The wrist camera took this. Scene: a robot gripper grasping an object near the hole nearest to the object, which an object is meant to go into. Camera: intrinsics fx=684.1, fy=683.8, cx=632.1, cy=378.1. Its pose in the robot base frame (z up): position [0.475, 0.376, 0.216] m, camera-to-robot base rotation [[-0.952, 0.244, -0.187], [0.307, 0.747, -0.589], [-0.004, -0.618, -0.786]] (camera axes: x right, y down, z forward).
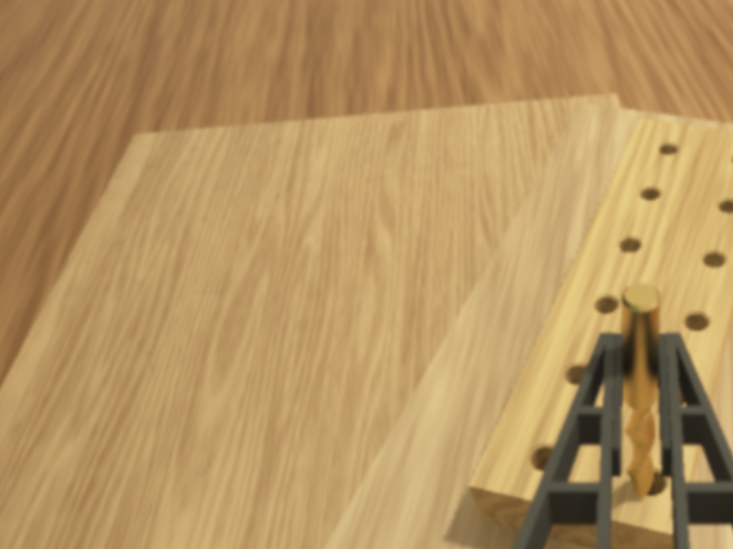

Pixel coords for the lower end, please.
x=639, y=486
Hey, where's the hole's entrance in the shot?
x=651, y=481
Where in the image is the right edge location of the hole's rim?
x=665, y=482
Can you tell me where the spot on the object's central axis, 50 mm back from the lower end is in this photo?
x=640, y=374
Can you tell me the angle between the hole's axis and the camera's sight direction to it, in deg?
30°
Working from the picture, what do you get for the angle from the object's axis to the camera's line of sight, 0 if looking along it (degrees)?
29°
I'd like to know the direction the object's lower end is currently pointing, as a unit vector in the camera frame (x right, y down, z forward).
[0.00, 0.62, 0.79]
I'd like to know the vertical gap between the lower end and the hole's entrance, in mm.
1.1 mm
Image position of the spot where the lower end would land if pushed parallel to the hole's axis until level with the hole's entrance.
x=639, y=488
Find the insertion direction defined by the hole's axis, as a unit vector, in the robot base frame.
[0.00, 0.00, -1.00]
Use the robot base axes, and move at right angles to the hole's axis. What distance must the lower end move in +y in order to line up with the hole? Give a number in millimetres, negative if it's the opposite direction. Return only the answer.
-1.0
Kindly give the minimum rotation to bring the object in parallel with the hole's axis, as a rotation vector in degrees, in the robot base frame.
[0, 0, 0]
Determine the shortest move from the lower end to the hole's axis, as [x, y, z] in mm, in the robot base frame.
[-3.9, -1.0, 0.0]
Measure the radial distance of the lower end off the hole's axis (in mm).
4.0 mm
